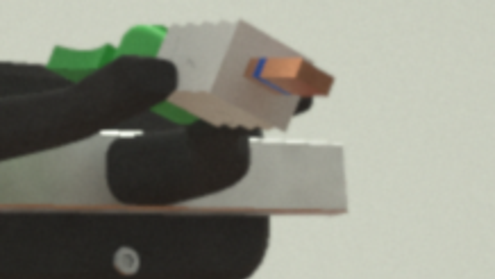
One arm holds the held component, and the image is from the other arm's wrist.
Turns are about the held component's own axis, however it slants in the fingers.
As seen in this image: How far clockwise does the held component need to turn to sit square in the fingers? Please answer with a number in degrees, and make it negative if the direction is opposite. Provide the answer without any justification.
-21

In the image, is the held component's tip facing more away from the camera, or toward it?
Toward
